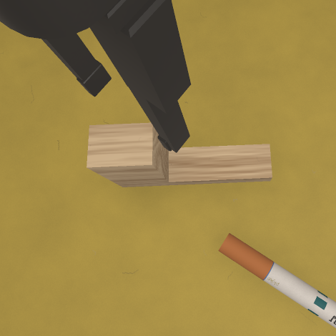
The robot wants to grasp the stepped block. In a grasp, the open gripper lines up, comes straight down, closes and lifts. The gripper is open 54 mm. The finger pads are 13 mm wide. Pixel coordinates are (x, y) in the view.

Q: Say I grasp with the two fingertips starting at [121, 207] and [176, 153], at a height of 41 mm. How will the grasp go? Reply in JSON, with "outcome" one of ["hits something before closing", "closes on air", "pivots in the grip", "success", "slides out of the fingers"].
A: {"outcome": "slides out of the fingers"}
